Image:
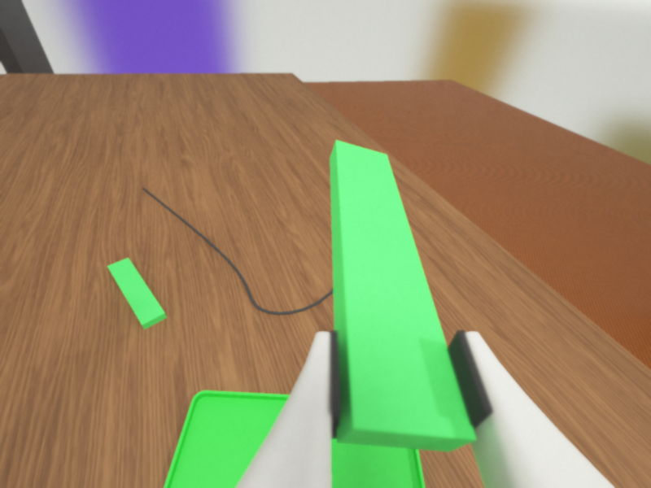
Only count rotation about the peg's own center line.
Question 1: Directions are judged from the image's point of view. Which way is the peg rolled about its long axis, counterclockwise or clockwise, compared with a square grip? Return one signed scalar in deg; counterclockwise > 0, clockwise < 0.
-17

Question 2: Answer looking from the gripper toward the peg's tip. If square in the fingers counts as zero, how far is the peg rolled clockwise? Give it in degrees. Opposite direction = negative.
+17

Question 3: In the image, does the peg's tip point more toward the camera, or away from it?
away
